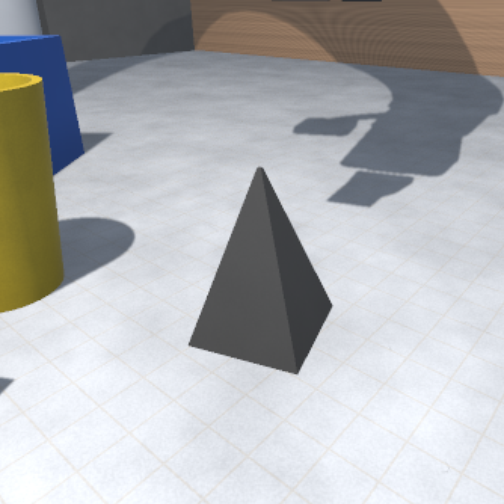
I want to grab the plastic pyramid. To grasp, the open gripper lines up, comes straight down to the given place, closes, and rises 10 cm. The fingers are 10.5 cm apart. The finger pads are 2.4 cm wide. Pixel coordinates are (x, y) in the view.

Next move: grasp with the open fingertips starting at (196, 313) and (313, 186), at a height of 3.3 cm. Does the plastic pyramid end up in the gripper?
Yes
